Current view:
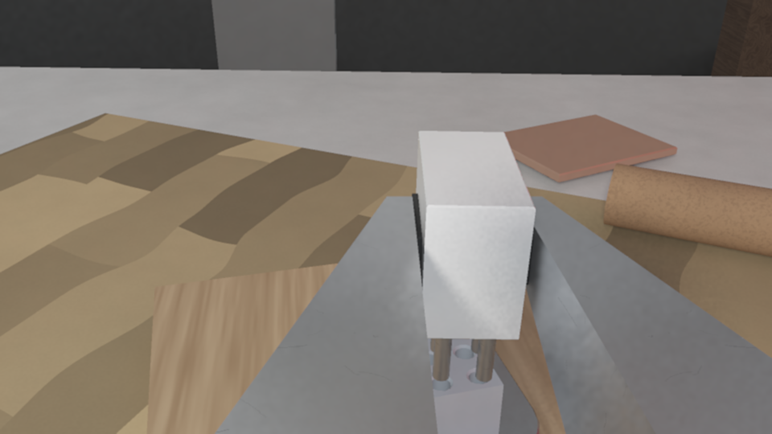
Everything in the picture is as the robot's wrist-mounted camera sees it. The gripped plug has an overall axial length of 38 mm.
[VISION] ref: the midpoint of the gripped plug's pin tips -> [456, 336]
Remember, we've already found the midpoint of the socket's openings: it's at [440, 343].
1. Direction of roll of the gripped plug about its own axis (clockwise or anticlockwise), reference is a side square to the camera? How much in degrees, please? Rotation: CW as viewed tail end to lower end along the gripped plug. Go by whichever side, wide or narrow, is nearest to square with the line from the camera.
8 degrees anticlockwise
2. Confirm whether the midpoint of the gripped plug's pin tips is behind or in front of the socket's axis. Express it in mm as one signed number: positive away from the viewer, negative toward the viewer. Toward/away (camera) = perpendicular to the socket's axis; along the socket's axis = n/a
-6
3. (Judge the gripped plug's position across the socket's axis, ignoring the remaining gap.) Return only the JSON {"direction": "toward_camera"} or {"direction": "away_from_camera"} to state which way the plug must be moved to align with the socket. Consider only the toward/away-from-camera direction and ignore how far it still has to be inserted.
{"direction": "away_from_camera"}
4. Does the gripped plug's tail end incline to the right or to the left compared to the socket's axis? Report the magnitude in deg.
1 degree right
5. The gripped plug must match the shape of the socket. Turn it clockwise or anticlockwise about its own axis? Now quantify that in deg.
15 degrees anticlockwise
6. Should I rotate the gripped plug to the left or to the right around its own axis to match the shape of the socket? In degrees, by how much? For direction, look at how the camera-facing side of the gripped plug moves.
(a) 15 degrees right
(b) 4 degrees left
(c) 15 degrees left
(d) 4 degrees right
a
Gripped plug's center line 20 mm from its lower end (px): [463, 250]
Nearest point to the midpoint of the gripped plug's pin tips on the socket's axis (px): [441, 317]
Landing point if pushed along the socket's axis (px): [455, 362]
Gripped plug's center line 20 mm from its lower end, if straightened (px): [462, 249]
